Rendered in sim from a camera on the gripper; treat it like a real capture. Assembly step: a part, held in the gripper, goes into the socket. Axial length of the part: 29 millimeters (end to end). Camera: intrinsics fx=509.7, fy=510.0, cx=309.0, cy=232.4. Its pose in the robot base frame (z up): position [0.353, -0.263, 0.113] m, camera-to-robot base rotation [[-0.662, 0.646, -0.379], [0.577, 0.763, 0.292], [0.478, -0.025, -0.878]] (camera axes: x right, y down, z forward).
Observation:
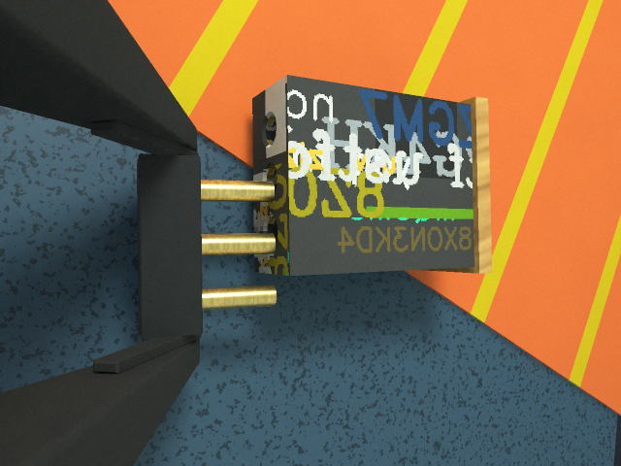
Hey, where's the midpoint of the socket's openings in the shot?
[269, 180]

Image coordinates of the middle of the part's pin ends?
[272, 243]

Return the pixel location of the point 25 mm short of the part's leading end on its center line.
[160, 245]

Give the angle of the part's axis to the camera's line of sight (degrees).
74°

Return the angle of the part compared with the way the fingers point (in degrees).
57°

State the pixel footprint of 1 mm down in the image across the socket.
4.2

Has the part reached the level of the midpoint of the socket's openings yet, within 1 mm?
Yes

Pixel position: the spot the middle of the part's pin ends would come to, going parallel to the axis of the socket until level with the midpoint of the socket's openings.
[274, 243]

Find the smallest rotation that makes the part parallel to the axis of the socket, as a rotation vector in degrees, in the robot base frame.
[-5, -6, 0]

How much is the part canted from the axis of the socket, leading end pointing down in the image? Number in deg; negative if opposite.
-1

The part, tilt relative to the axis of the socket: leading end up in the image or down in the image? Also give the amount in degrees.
Up, 1°

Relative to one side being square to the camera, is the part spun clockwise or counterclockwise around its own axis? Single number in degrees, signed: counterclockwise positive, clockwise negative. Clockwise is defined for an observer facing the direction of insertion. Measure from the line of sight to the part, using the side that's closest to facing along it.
0

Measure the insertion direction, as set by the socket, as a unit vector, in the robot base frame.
[-0.77, 0.64, 0.00]

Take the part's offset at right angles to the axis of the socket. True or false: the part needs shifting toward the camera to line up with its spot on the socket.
False

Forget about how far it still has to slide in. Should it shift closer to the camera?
No

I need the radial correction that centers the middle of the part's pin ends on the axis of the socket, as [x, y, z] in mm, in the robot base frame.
[-9.7, -11.5, -2.3]

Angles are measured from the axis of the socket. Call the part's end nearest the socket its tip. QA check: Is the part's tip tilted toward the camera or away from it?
The tip is tilted 8° toward the camera.

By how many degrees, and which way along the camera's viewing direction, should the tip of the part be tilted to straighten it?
8° away from the camera
